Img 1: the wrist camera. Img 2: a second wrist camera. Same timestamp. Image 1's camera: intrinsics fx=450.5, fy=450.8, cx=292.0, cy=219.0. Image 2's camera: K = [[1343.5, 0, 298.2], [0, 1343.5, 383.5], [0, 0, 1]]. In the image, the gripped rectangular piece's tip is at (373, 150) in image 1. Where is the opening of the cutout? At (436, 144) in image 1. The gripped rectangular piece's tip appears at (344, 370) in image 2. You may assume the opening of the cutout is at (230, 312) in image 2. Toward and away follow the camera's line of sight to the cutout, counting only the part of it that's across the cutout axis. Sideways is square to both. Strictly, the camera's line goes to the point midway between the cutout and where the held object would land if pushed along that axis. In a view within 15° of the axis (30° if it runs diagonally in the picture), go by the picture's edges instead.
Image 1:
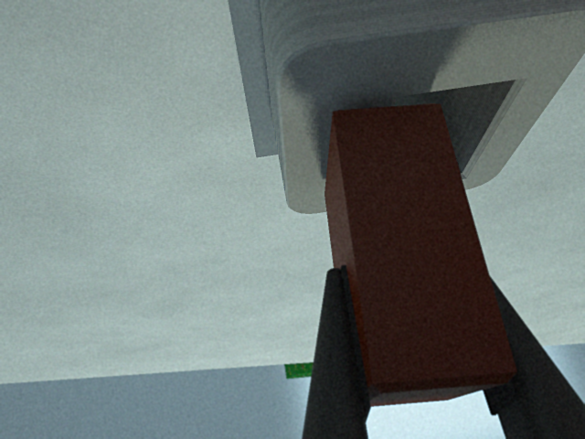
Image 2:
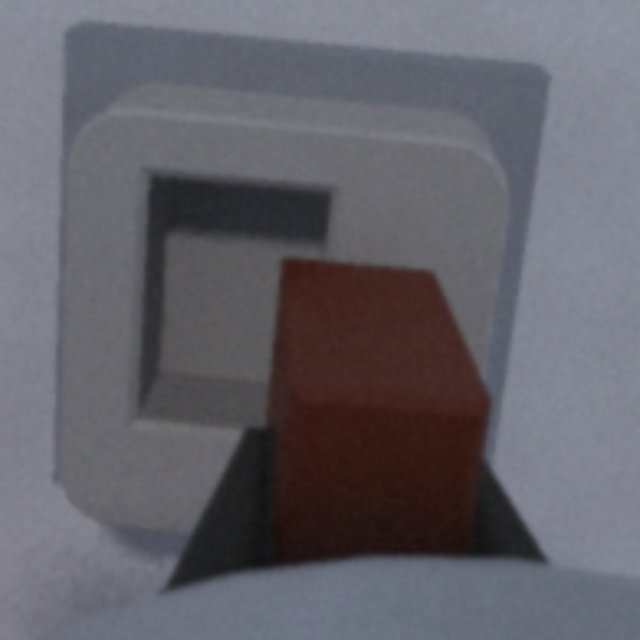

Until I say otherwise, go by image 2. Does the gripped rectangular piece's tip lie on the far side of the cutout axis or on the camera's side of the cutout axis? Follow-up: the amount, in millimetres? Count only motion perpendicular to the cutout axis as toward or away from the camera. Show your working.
Image 2: tip at (344, 370), cutout at (230, 312)
Image 1: tip at (373, 150), cutout at (436, 144)
Let g be the gap along the axis, d the offset away from image 2's camera, and s the offset to the right in image 2
s ≈ 13.4 mm
In image 2 it looks 1.8 mm out along the axis: 0.31 g + 0.94 d - 0.14 s = 1.8
In image 1 it looks -3.0 mm out along the axis: 0.86 g - 0.44 d - 0.26 s = -3.0
Solving: g = 2.2 mm, d = 3.2 mm
So: Far side, 3.2 mm
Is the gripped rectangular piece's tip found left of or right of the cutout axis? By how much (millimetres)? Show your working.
Tip at (344, 370), cutout at (230, 312)
Gap along the axis ≈ 2.2 mm
Pushed straight in, it lands at (344, 363)
Its miss has a component of 122.2 px right
Scale that way ≈ 9.13 px/mm
Offset = 122.2 / 9.13 = 13.4 mm
So: Right, 13.4 mm
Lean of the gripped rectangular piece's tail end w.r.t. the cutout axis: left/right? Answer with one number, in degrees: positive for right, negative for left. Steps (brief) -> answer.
Tip at (344, 370)
30 mm back along its center line: (364, 487)
If it were straight, that would be at (336, 484)
The difference has a component of 28.1 px right
At about 11.4 px/mm, that's 28.1 / 11.4 = 2.5 mm
Its tail end leans asin(2.5 / 30) = 5° that way, so its tip points left
So: +5
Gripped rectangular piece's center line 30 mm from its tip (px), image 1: (406, 323)
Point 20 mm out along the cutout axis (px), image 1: (472, 242)
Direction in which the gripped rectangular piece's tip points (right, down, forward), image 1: [-0.08, -0.89, 0.45]
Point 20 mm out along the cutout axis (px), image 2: (208, 374)
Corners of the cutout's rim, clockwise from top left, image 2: (147, 177), (331, 195), (307, 439), (135, 422)
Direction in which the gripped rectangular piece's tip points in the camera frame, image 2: [-0.03, -0.35, 0.94]
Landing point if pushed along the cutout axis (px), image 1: (370, 140)
